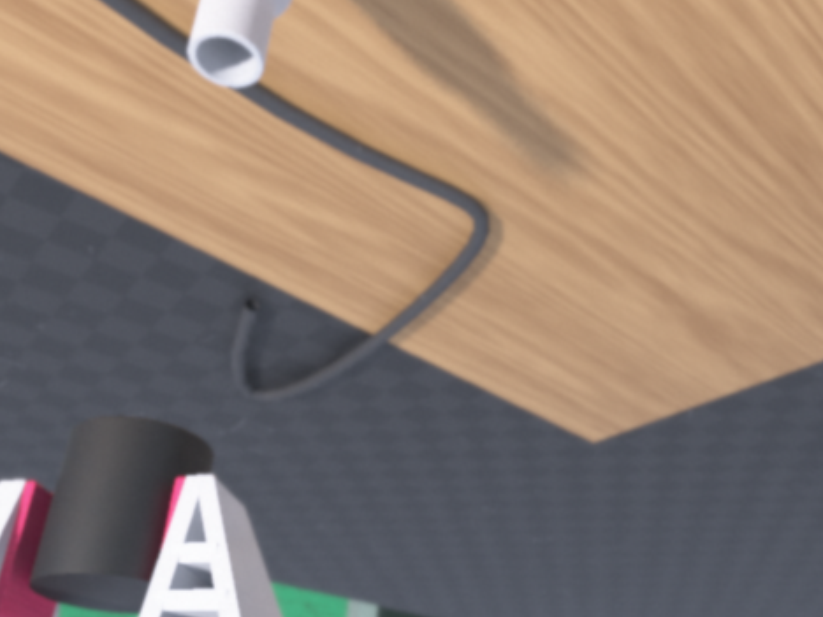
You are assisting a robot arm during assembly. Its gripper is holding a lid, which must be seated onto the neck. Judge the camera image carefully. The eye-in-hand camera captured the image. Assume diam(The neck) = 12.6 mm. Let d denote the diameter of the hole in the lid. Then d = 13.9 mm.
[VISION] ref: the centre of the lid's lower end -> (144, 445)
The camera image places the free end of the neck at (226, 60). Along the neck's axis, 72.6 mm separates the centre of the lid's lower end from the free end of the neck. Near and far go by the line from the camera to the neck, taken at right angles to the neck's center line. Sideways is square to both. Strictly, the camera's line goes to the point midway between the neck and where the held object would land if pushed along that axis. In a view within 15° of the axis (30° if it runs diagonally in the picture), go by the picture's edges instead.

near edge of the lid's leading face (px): (150, 418)
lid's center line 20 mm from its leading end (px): (110, 594)
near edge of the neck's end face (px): (232, 33)
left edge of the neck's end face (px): (188, 48)
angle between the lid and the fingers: 0°
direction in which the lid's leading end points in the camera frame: [0.02, -0.87, 0.49]
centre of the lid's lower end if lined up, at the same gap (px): (137, 445)
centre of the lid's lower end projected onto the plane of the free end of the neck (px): (231, 59)
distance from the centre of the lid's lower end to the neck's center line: 1 mm
